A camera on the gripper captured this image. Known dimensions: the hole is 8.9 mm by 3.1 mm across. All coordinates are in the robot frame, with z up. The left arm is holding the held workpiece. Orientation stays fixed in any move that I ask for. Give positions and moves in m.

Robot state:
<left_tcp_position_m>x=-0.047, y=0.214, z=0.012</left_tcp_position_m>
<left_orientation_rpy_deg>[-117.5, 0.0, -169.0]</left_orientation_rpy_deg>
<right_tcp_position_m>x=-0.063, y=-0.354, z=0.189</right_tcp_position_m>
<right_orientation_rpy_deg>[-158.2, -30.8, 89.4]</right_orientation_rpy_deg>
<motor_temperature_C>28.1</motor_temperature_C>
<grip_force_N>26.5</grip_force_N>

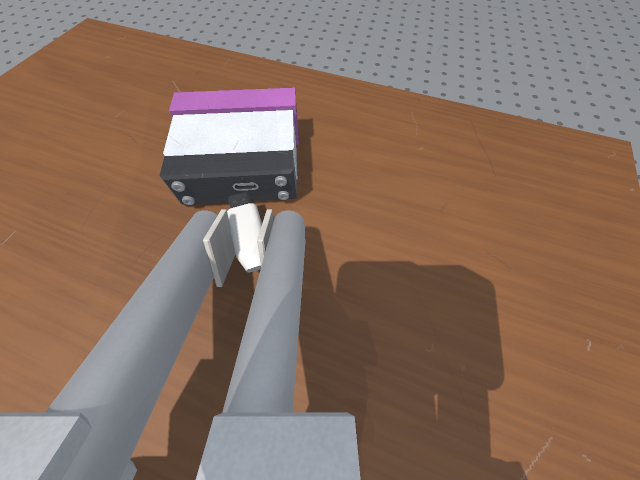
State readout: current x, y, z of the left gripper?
x=-0.047, y=0.214, z=0.012
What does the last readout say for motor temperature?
28.1 C
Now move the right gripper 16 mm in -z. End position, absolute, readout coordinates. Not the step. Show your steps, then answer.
Now at x=-0.063, y=-0.354, z=0.189
Move by x=0.000, y=0.000, z=-0.016
x: -0.063 + 0.000 = -0.063
y: -0.354 + 0.000 = -0.354
z: 0.189 - 0.016 = 0.173
Final answer: x=-0.063, y=-0.354, z=0.173
